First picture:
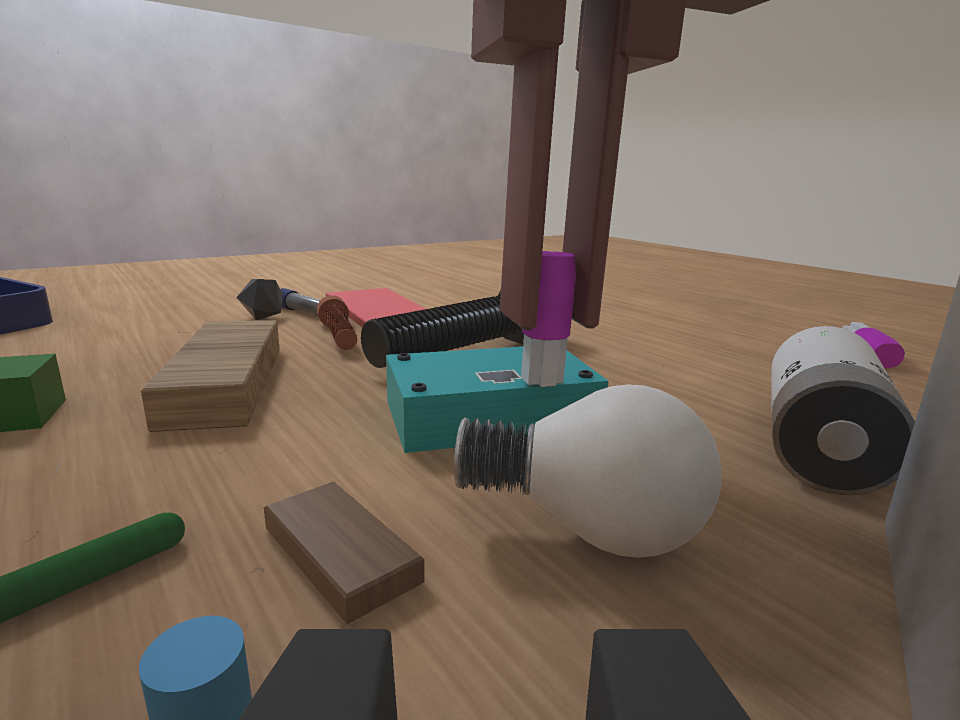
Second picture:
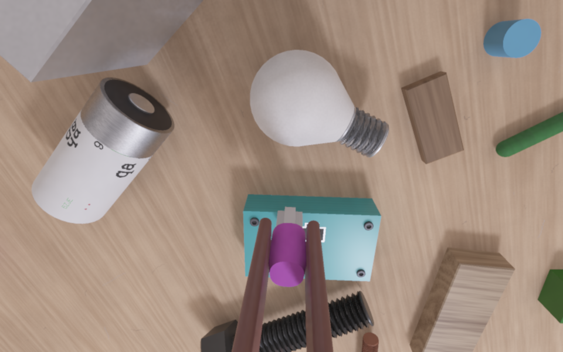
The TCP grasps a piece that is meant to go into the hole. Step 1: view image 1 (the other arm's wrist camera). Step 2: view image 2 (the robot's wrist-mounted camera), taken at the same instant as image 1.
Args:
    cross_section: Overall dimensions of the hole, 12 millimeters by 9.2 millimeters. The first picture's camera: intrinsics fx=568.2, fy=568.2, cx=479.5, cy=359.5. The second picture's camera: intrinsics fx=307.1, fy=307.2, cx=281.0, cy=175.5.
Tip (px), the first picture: (541, 380)
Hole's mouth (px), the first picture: (498, 375)
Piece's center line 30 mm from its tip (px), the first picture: (550, 285)
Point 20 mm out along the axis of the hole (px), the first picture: (500, 315)
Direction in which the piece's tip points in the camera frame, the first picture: [-0.05, 0.95, 0.31]
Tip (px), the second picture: (289, 216)
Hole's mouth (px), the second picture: (311, 234)
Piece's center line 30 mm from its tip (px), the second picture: (287, 257)
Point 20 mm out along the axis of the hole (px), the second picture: (314, 260)
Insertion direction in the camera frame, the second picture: [0.03, -0.40, 0.92]
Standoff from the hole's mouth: 1.2 mm
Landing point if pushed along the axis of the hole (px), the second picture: (289, 215)
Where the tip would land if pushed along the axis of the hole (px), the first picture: (541, 384)
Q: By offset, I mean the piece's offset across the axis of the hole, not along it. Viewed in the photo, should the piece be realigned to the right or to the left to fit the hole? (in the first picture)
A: Left
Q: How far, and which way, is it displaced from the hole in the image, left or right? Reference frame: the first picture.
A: 13.9 mm right
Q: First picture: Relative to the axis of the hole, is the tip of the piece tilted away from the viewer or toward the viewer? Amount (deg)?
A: Toward, 1.1 degrees
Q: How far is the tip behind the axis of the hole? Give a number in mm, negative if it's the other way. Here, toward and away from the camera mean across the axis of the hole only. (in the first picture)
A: -5.6
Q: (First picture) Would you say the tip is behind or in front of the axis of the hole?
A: In front
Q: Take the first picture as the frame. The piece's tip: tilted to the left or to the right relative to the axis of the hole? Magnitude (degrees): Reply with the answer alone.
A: Left, 1.1 degrees
